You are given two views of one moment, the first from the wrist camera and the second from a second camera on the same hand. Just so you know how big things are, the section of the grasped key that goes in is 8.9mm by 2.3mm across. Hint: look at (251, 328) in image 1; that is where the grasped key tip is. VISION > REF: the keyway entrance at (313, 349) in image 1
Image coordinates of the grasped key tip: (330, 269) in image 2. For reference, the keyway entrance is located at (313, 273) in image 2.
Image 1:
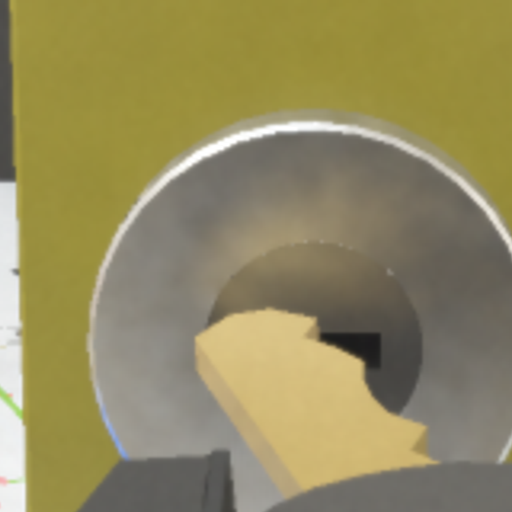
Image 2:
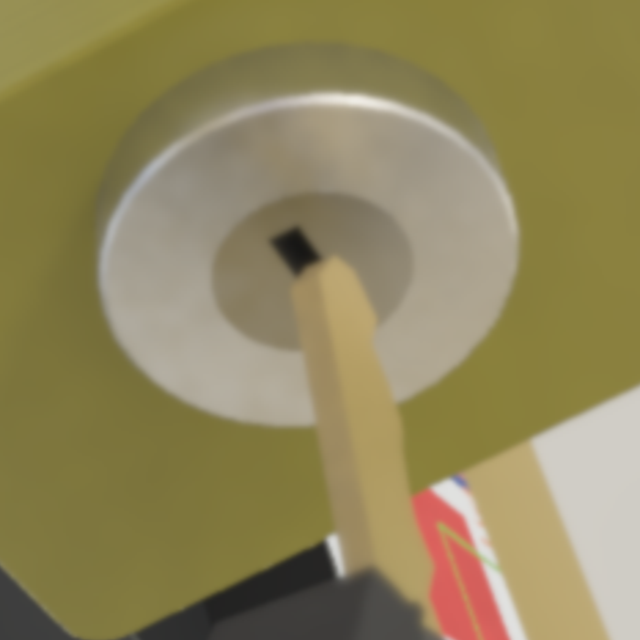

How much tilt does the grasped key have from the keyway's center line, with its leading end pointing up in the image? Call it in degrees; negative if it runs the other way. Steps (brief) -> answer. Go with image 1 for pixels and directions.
Leading end at (251, 328)
20 mm back along its center line: (343, 444)
If it were straight, that would be at (233, 409)
The difference has a component of 40.7 px down in the image
At about 17.02 px/mm, that's 40.7 / 17.02 = 2.4 mm
Its tail end leans asin(2.4 / 20) = 7° that way, so its leading end points up in the image
=> 7

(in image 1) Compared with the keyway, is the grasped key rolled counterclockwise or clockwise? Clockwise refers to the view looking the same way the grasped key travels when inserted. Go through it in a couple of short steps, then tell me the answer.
Across its leading end, its midline runs from (231, 331) to (271, 325)
Matched to the keyway, that would run from (231, 329) to (271, 326)
So it's rolled about 5° counterclockwise
=> counterclockwise

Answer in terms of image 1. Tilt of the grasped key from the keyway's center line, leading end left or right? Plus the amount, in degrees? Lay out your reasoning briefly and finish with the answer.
Leading end at (251, 328)
20 mm back along its center line: (343, 444)
If it were straight, that would be at (233, 409)
The difference has a component of 109.1 px right
At about 17.7 px/mm, that's 109.1 / 17.7 = 6.2 mm
Its tail end leans asin(6.2 / 20) = 18° that way, so its leading end points left
=> 18 deg left

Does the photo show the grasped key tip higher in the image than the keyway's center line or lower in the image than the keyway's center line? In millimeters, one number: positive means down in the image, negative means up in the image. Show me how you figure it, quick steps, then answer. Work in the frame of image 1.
Leading end at (251, 328), keyway at (313, 349)
Gap along the axis ≈ 5.7 mm
Pushed straight in, it lands at (255, 309)
Its miss has a component of 41.0 px up in the image
Scale that way ≈ 14.37 px/mm
Offset = 41.0 / 14.37 = 2.9 mm
=> -2.9

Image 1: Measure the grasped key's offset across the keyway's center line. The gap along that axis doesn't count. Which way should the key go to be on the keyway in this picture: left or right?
right

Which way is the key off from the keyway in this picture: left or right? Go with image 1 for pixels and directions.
left
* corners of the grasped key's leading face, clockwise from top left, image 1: (230, 315), (270, 308), (272, 341), (232, 347)
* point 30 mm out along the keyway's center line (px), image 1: (300, 480)
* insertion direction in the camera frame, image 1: [-0.01, -0.30, 0.95]
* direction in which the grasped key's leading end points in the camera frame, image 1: [-0.32, -0.40, 0.86]
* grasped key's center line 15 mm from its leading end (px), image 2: (368, 458)
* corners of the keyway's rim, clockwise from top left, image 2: (267, 239), (297, 223), (357, 306), (327, 321)
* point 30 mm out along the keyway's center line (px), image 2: (370, 571)
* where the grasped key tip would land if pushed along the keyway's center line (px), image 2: (320, 220)

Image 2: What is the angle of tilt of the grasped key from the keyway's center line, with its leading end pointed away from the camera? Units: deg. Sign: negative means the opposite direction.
-19

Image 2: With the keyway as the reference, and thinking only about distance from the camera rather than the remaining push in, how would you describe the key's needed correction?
Further from the camera

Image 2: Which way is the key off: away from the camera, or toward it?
toward
